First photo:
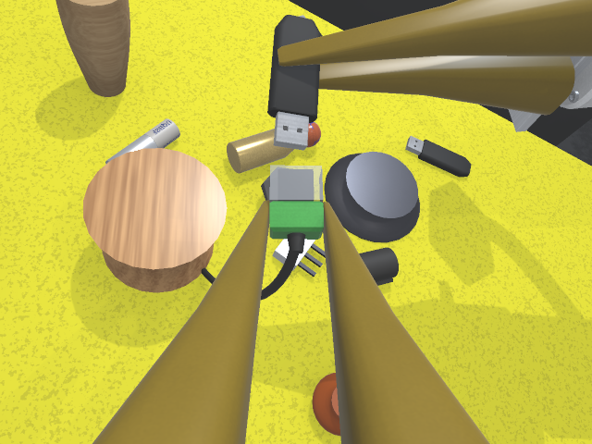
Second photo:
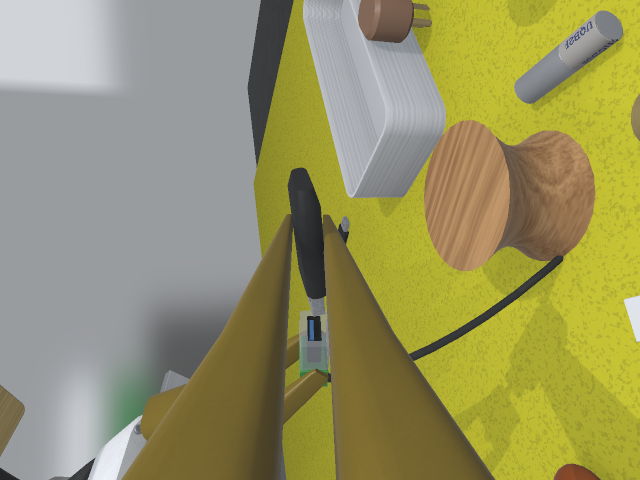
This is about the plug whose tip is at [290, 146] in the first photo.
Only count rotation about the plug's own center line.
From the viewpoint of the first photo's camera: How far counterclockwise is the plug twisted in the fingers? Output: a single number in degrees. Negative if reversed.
-13

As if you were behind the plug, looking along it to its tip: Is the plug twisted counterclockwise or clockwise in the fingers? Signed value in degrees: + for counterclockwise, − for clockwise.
13

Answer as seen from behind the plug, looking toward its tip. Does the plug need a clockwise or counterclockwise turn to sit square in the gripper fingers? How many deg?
13 deg clockwise

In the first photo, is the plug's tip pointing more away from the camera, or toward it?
Toward

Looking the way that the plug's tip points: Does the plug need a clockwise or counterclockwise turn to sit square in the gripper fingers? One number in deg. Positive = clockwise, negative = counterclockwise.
13
